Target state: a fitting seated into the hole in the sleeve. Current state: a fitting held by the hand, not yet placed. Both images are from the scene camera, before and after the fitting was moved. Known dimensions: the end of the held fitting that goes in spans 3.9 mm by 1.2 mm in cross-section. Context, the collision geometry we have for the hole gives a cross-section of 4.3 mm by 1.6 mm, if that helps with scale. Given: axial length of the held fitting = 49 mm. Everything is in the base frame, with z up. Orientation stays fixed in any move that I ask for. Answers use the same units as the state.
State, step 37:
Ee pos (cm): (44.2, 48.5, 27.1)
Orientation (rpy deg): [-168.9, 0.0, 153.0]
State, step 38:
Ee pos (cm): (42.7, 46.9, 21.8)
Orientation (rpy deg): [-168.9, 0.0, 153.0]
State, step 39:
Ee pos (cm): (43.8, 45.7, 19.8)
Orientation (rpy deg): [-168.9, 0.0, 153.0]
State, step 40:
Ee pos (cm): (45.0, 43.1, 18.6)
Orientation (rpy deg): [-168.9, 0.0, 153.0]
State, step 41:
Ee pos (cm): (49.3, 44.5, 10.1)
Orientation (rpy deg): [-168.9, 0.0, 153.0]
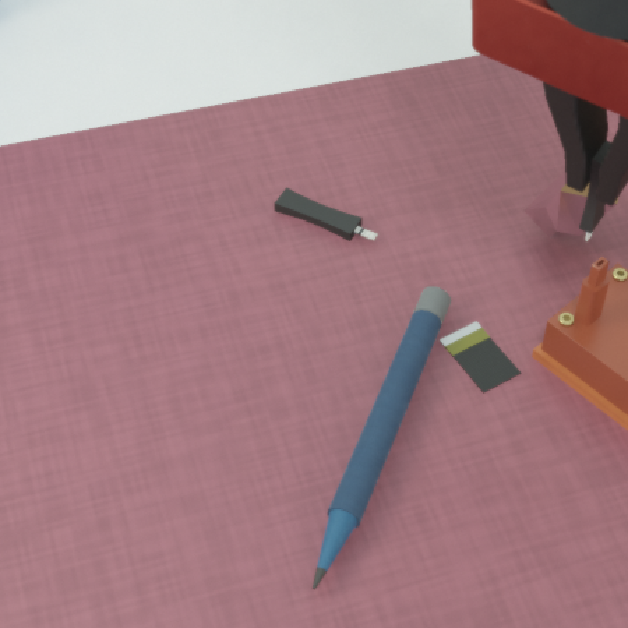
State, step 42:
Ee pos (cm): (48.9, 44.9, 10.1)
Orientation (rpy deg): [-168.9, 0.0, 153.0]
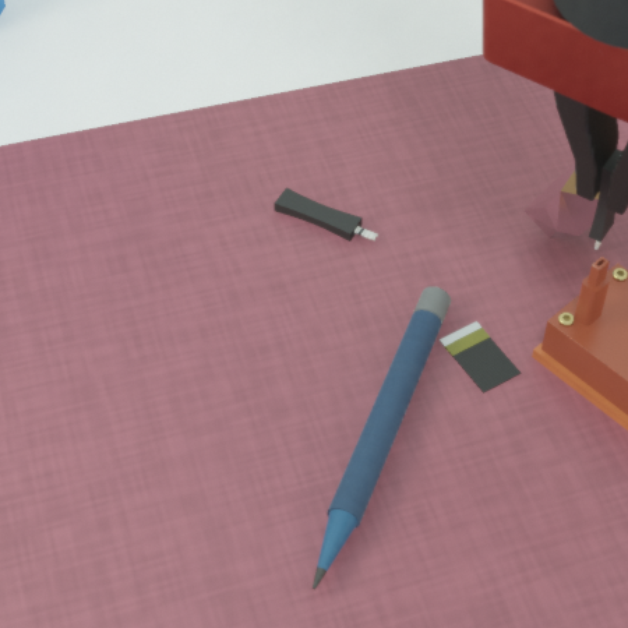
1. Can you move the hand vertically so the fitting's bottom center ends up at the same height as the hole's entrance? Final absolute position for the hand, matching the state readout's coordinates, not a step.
(48.9, 44.9, 9.2)

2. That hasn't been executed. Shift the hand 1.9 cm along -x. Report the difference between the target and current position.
(-1.9, 0.0, 0.0)
